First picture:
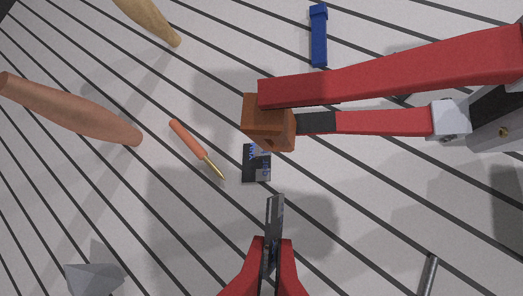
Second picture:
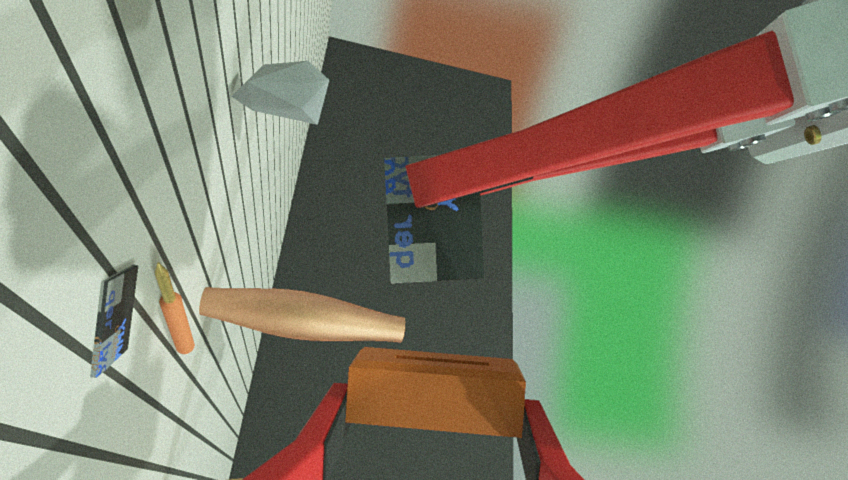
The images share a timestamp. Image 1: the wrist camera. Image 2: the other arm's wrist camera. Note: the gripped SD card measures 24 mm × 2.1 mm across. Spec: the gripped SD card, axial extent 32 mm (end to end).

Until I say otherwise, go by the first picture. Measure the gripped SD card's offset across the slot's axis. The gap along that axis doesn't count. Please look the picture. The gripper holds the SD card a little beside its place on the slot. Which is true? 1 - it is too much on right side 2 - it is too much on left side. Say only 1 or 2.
1
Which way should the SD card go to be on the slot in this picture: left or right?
left
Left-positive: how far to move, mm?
4 mm
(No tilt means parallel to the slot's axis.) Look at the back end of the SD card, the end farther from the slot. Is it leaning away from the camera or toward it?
Away
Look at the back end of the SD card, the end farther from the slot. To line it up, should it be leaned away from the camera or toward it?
Toward it
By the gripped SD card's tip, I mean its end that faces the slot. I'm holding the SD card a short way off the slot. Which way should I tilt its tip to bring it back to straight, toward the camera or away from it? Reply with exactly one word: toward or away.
away
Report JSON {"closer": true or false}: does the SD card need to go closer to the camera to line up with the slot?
{"closer": true}
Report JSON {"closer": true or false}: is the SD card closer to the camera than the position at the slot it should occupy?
{"closer": false}
